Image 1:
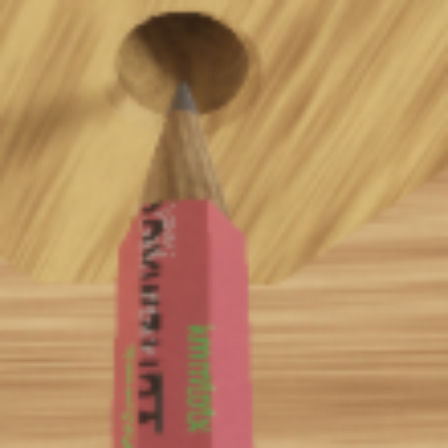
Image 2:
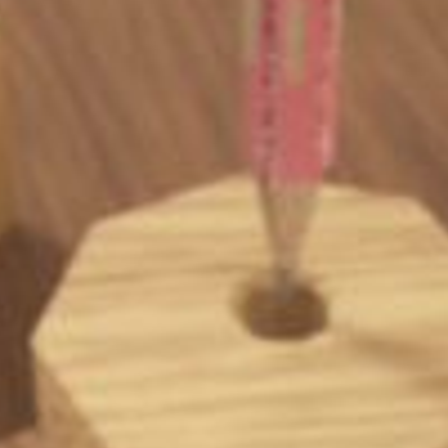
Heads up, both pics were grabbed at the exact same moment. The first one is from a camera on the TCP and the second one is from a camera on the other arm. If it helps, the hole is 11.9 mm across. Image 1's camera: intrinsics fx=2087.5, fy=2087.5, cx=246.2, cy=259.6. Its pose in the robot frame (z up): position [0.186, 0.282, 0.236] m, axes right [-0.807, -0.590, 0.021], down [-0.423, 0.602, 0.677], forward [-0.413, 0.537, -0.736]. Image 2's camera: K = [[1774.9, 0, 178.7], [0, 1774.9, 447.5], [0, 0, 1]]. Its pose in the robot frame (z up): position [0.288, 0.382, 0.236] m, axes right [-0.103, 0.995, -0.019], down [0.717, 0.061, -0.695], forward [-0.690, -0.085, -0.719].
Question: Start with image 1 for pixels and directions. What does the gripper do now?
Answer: It's lined up and straight, so push it straight in.
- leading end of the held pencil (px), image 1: (182, 87)
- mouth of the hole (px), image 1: (182, 74)
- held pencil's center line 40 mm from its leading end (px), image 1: (182, 421)
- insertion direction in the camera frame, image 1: [-0.02, -0.68, 0.74]
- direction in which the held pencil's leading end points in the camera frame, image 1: [-0.02, -0.68, 0.74]
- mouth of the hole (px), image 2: (284, 304)
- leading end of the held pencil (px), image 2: (284, 292)
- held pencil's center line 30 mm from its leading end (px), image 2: (290, 90)
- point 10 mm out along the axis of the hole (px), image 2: (286, 242)
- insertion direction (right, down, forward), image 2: [0.02, 0.69, 0.72]
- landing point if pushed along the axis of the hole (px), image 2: (283, 305)
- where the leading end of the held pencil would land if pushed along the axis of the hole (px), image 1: (182, 73)
